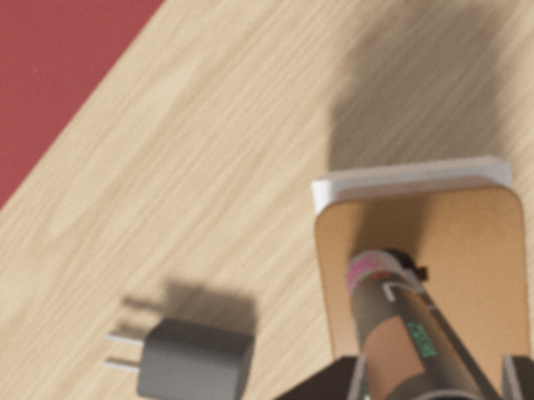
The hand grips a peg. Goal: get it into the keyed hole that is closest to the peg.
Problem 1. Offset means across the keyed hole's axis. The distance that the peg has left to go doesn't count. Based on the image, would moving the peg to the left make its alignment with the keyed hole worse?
Yes
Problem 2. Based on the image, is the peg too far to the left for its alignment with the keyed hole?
Yes
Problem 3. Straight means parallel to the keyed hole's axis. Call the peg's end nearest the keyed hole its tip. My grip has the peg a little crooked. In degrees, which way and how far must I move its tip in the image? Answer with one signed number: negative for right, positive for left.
-8°
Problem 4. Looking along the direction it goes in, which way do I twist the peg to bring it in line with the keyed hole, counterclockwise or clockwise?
Twist it 5° counterclockwise.
